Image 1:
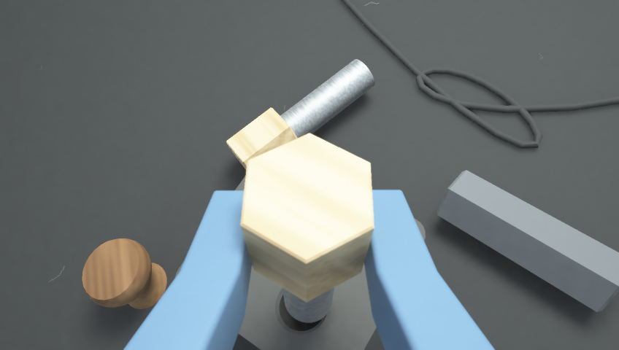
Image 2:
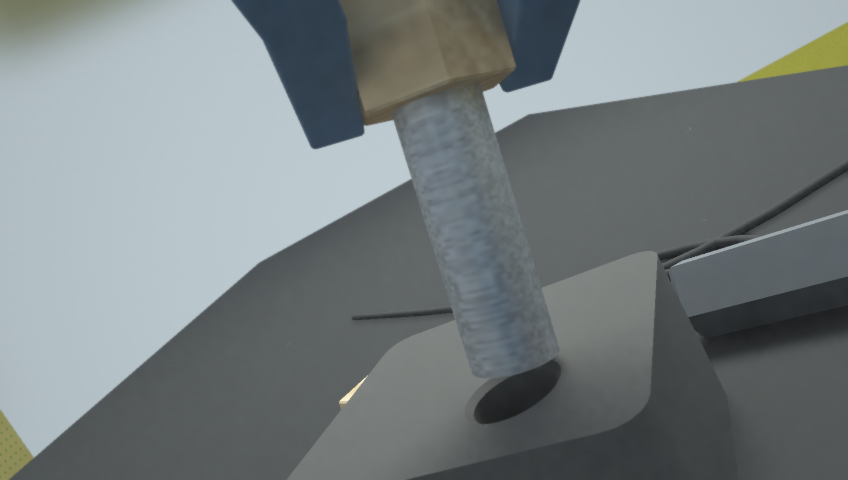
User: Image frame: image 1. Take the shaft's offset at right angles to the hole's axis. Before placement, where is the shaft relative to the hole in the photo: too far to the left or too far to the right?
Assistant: It's too far to the right.
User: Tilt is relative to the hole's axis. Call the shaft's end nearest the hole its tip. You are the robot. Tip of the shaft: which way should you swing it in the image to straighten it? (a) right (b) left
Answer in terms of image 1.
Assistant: a
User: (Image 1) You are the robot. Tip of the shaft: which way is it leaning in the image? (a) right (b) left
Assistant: b
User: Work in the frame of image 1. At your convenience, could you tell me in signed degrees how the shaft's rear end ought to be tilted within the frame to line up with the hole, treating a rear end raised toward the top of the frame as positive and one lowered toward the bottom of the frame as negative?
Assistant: -3°
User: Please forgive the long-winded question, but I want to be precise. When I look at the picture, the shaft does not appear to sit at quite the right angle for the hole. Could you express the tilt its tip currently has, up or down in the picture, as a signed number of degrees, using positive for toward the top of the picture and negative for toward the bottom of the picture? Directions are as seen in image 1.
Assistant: -3°
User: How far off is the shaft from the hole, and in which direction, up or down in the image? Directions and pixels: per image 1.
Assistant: 1.5 mm up
